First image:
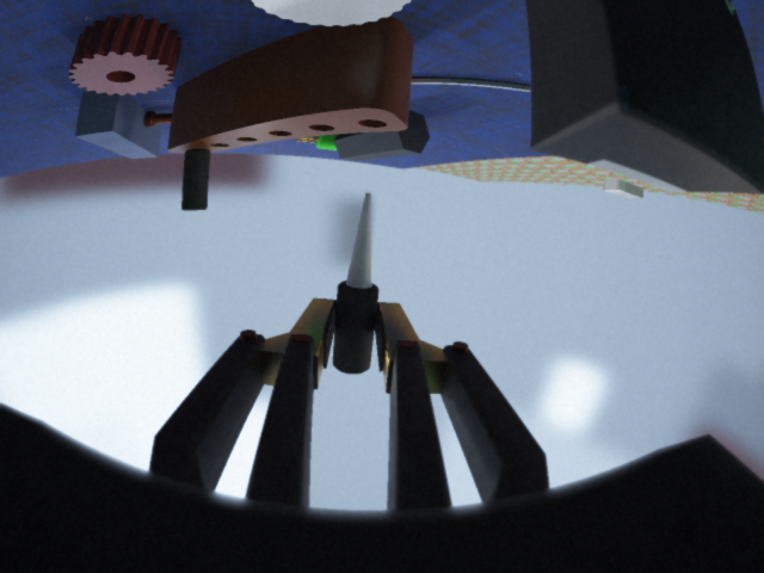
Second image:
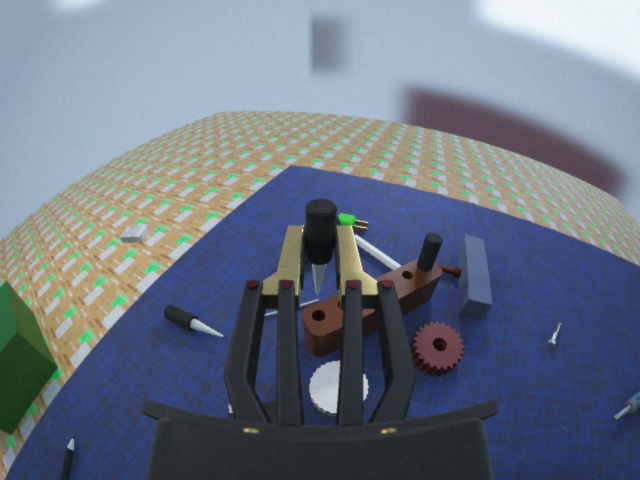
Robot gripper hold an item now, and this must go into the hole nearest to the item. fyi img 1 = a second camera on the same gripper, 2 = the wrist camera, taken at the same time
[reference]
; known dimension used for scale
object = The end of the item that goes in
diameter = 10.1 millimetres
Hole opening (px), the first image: [372, 123]
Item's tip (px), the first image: [368, 192]
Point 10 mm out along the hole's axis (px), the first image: [370, 148]
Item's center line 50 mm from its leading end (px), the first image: [355, 320]
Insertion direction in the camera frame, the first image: [0.08, -0.97, -0.25]
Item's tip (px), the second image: [317, 293]
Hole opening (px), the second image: [318, 315]
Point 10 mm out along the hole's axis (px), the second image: [318, 308]
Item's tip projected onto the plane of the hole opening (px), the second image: [317, 314]
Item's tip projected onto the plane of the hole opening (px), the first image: [374, 124]
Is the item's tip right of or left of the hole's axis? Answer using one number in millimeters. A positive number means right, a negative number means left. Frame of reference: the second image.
-0.6
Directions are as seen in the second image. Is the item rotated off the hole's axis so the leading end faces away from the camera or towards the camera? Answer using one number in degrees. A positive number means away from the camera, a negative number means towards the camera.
0
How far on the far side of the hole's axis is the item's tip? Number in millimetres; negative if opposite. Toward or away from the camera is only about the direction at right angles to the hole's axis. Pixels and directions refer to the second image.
0.6
